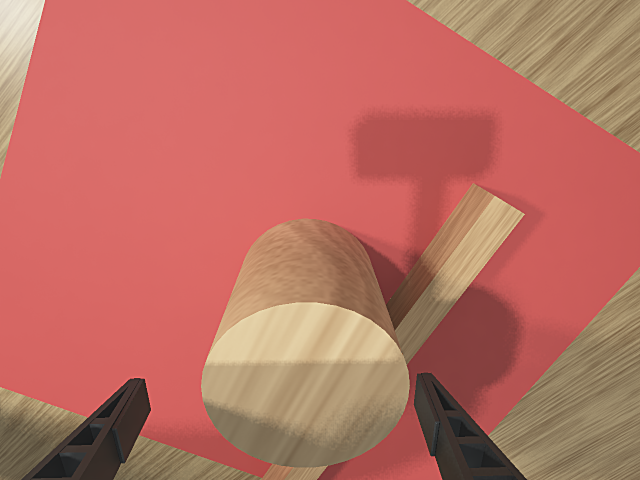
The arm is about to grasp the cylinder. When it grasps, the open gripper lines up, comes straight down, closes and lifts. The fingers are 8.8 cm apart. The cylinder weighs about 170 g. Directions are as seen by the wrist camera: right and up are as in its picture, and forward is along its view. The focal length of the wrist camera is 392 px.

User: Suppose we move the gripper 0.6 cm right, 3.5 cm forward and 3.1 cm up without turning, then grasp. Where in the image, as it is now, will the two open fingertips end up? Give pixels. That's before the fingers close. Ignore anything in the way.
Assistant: [200, 287] and [409, 284]

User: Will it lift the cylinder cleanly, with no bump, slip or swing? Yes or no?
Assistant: Yes
